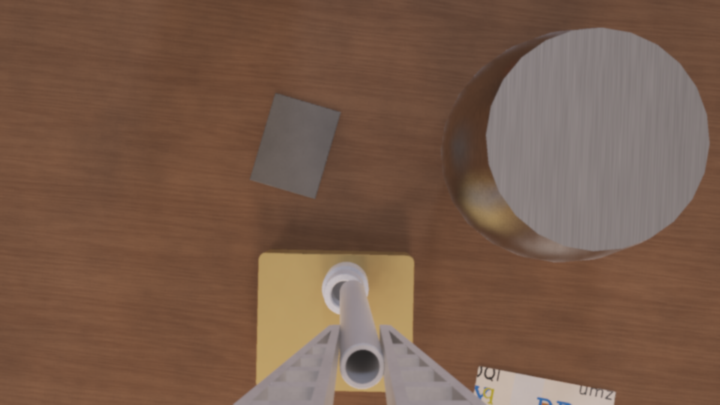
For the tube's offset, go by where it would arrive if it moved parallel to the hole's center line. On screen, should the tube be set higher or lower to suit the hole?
lower
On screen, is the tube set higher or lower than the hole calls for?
higher
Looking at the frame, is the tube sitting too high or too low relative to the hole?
Too high
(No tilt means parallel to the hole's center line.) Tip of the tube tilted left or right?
Left
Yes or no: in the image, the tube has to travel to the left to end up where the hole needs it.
Yes
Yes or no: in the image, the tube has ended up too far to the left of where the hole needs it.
No
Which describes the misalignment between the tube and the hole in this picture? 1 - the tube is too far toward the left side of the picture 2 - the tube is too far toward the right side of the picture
2
